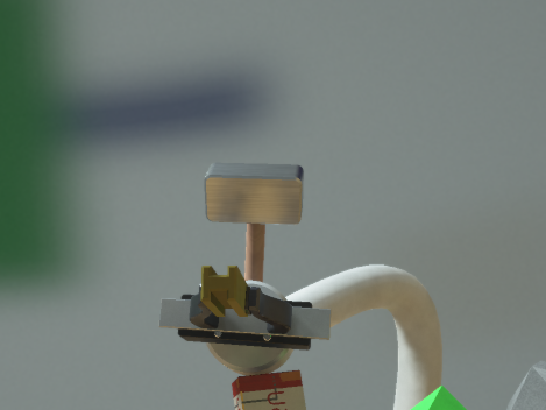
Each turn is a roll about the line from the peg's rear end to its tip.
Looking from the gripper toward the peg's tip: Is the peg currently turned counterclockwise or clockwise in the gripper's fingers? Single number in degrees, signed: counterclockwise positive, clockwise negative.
-4
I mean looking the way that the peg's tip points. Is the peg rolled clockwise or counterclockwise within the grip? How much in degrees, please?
Clockwise, 4°
